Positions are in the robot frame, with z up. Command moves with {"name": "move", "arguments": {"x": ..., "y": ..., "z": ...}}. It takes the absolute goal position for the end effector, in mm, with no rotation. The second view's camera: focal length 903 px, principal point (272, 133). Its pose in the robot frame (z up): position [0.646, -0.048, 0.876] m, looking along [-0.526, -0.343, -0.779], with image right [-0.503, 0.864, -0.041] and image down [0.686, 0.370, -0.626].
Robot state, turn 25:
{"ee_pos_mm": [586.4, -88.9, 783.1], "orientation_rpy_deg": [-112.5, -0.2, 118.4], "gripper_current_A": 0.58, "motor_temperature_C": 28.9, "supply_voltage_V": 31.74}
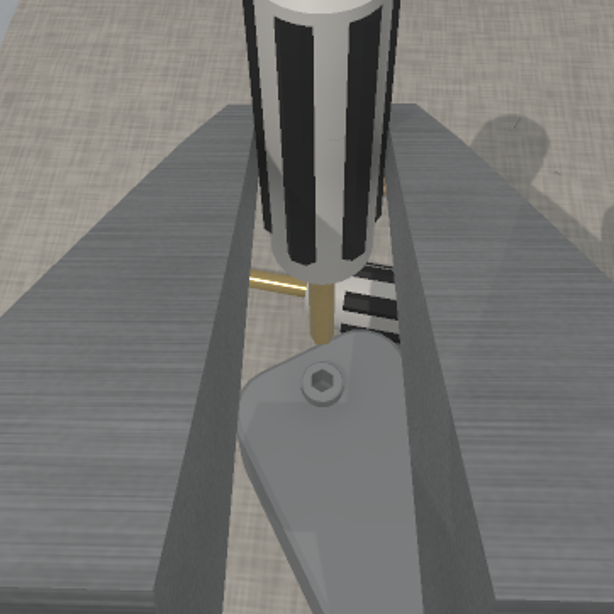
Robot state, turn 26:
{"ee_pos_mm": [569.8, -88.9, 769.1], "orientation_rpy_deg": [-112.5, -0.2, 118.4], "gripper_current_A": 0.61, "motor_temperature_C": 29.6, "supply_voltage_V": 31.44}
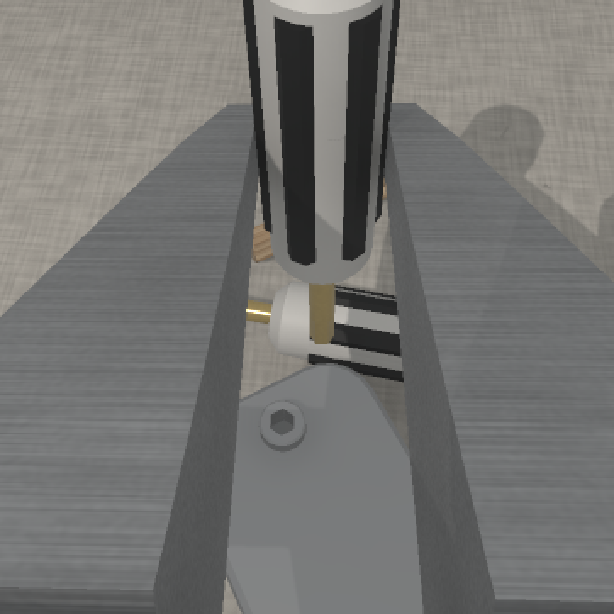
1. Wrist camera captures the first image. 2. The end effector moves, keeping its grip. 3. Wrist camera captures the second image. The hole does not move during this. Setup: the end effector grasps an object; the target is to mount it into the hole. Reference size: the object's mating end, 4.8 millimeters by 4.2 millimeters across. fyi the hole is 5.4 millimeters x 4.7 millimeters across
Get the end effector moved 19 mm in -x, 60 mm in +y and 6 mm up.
{"name": "move", "arguments": {"x": 550.8, "y": -28.9, "z": 775.1}}
